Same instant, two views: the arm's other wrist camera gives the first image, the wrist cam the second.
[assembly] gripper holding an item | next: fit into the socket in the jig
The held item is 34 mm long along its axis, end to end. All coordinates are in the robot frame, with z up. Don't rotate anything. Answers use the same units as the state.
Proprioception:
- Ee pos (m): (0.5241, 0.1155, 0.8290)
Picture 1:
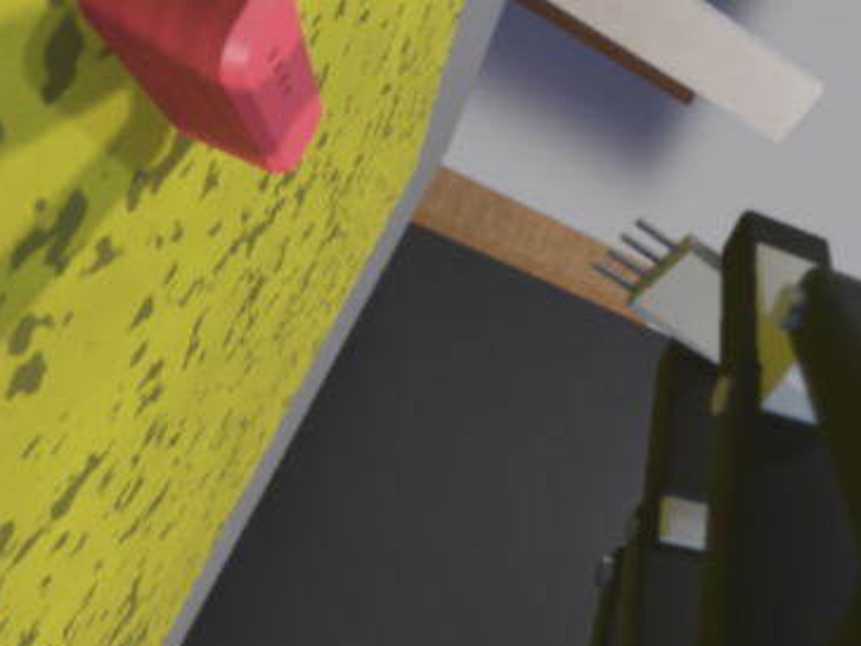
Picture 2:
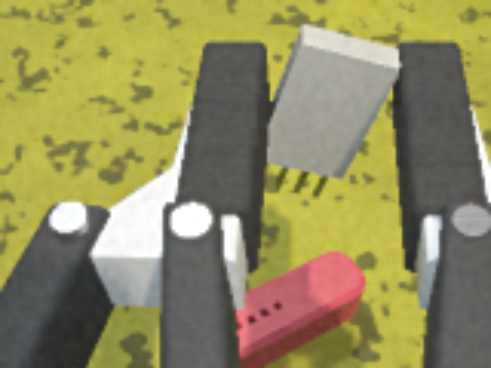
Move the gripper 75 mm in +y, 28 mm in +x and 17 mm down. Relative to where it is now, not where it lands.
(0.0280, 0.0750, -0.0170)
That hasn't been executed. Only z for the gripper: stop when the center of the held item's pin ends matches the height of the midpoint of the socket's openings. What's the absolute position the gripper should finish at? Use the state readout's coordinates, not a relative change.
(0.5241, 0.1155, 0.7852)
